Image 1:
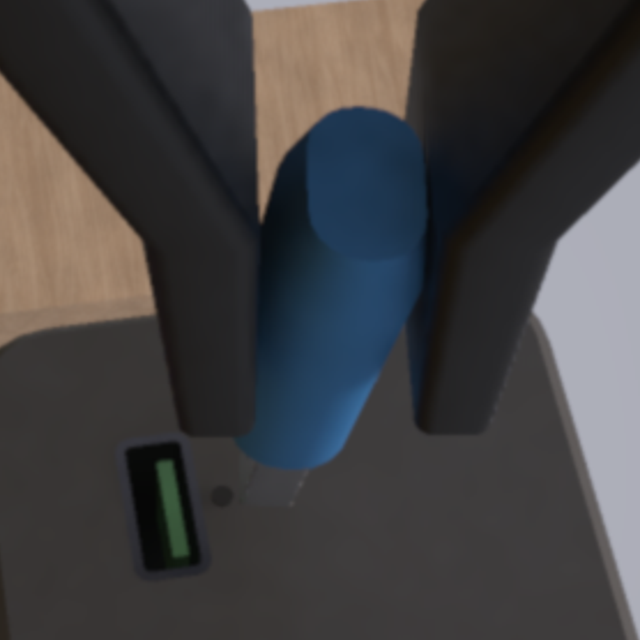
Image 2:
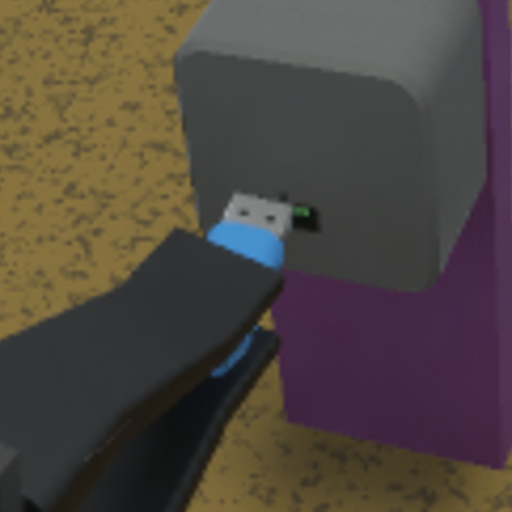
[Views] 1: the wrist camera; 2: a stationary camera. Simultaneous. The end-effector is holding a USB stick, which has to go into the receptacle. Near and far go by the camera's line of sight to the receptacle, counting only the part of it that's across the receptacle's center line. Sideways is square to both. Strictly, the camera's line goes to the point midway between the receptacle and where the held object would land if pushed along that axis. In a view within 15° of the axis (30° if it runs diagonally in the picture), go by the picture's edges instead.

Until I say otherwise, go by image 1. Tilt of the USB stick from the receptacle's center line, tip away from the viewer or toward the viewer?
away
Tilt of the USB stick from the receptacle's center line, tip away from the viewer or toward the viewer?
away
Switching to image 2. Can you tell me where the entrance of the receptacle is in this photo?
[286, 214]
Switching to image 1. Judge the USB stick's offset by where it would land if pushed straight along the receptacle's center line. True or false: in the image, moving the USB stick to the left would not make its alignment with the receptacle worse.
True
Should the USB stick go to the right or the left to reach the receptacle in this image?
The left
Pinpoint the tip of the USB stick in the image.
[264, 441]
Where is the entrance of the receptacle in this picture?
[162, 505]
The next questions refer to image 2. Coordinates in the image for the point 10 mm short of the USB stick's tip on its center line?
[249, 238]
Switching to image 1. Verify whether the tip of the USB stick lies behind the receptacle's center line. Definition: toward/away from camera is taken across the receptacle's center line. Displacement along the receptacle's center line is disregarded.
yes
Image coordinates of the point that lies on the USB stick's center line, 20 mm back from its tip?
[302, 344]
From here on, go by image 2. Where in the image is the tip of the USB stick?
[263, 207]
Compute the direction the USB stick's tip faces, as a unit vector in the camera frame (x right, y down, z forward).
[0.28, -0.59, 0.75]
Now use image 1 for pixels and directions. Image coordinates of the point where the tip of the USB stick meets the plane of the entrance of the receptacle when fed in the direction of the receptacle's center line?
[259, 487]
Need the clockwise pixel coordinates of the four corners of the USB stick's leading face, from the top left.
[238, 376], [289, 379], [291, 508], [239, 506]
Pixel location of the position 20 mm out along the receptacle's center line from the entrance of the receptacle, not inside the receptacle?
[162, 394]
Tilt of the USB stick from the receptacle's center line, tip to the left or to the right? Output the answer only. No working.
left
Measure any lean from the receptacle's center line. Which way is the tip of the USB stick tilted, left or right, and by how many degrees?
Left, 6 degrees
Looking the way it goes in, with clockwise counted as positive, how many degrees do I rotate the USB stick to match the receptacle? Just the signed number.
-9
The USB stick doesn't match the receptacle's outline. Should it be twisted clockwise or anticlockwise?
anticlockwise
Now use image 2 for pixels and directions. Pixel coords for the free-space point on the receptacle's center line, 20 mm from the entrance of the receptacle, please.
[248, 280]
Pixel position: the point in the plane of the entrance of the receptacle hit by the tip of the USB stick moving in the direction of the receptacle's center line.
[279, 179]
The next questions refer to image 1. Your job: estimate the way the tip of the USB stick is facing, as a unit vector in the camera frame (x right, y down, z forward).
[-0.13, 0.36, 0.92]
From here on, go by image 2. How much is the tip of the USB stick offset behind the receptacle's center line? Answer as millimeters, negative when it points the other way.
-7.7
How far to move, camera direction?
7.7 mm away from the camera.
